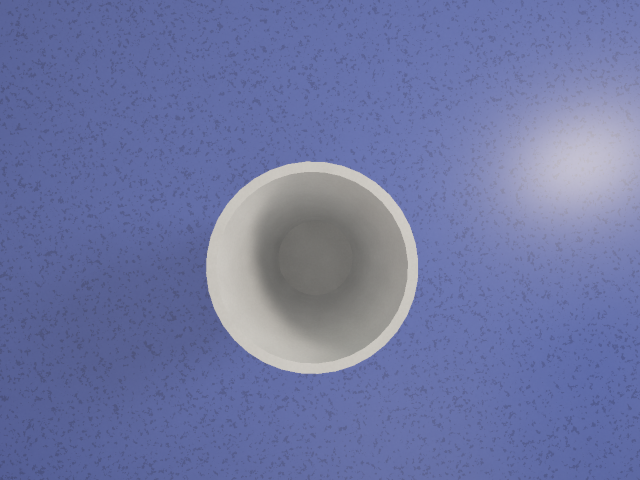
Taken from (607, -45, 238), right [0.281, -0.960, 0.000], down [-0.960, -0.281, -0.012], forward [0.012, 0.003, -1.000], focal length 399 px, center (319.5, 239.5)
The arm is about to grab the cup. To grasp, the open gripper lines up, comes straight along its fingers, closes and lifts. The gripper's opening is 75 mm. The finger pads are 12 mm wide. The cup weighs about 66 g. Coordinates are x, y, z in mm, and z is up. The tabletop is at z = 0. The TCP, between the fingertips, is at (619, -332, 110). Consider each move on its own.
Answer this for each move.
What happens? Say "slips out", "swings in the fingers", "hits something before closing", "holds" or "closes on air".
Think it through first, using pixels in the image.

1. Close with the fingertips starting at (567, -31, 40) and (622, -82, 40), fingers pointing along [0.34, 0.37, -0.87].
Open fingertips: (270, 314) and (400, 236)
Their height above the table: 40 mm
Way in: clear.
The fingers overlap it by 56 mm from their tips.
Width at the pads: 56 mm
Once gripped, the pads press on it about 20° from head-on.
Weight: about 66 g
Center of mass: (314, 261)
The pads can hold that.
Answer: holds

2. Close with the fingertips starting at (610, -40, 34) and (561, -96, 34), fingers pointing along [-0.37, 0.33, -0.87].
Open fingertips: (313, 236) and (391, 360)
Their height above the table: 34 mm
Way in: a finger hits the cup at (371, 193).
Answer: hits something before closing

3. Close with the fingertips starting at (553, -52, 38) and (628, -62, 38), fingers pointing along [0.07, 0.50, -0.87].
Open fingertips: (303, 351) and (365, 214)
Their height above the table: 38 mm
Way in: clear.
The fingers overlap it by 50 mm from their tips.
Width at the pads: 54 mm
Once gripped, the pads press on it about 20° from head-on.
Weight: about 66 g
Center of mass: (314, 261)
The pads can hold that.
Answer: holds

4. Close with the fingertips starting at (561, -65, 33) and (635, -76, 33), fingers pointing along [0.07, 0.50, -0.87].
Open fingertips: (333, 342) and (393, 209)
Their height above the table: 33 mm
Way in: clear.
The fingers overlap it by 19 mm from their tips.
They meet a corner or a slope.
That's too steep for friction to hold.
Answer: slips out

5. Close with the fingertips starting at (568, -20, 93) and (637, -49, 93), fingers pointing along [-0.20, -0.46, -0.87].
Open fingertips: (223, 328) and (355, 168)
Their height above the table: 93 mm
Way in: clear.
The fingers overlap it by 14 mm from their tips.
Width at the pads: 69 mm
Once gripped, the pads press on it about 15° from head-on.
Weight: about 66 g
Center of mass: (314, 261)
The pads can hold that.
Answer: holds
